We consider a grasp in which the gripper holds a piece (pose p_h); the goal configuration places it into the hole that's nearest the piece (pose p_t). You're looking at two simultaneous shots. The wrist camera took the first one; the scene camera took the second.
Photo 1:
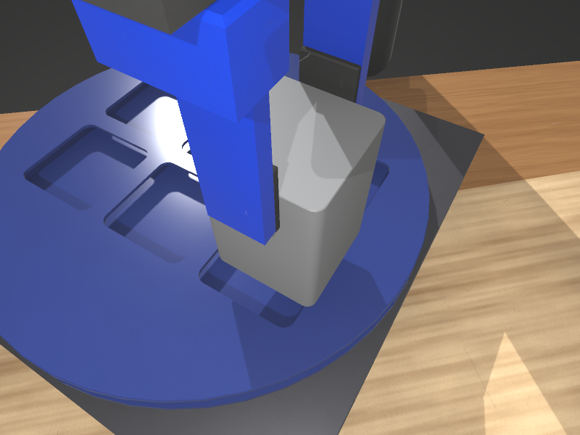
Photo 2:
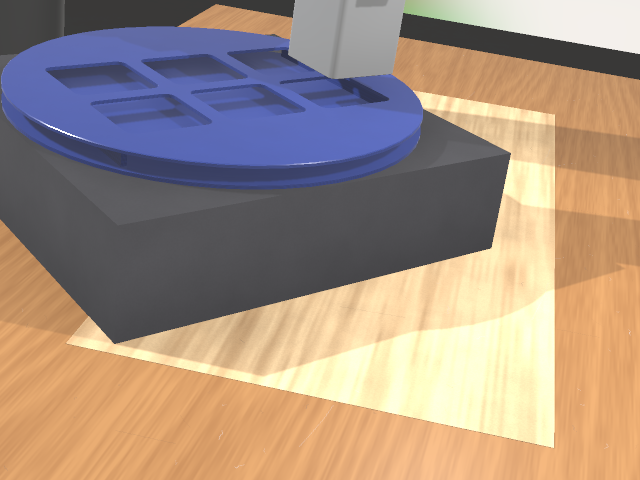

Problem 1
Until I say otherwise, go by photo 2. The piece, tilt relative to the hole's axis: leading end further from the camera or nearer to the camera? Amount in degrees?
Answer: 0 degrees
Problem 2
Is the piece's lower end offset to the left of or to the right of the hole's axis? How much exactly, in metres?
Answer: Right, 0.001 m
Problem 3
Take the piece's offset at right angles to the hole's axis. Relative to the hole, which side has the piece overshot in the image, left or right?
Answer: Right
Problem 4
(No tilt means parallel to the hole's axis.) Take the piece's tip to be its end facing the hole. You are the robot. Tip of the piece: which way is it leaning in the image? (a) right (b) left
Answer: b
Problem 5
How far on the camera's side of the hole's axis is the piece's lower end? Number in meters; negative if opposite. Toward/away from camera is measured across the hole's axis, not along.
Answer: -0.009
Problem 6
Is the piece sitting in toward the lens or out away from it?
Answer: out
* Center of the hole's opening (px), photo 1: (270, 261)
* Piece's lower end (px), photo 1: (291, 241)
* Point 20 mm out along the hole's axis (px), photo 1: (267, 235)
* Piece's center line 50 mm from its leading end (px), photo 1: (291, 157)
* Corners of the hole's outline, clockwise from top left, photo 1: (255, 203), (342, 245), (287, 332), (193, 277)
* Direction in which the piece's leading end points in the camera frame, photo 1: [0.00, 0.58, 0.82]
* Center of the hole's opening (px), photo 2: (334, 90)
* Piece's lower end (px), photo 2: (340, 63)
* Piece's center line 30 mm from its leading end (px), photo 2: (348, 10)
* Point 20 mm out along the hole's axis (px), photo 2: (338, 55)
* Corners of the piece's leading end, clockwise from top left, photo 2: (285, 53), (347, 49), (395, 74), (331, 79)
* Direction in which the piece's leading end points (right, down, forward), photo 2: [-0.14, 0.89, 0.44]
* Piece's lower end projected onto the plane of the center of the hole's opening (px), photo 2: (337, 86)
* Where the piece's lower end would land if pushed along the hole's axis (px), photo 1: (291, 257)
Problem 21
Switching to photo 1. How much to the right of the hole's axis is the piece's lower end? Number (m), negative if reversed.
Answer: 0.009
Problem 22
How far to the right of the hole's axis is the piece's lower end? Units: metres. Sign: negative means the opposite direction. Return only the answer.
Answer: 0.009
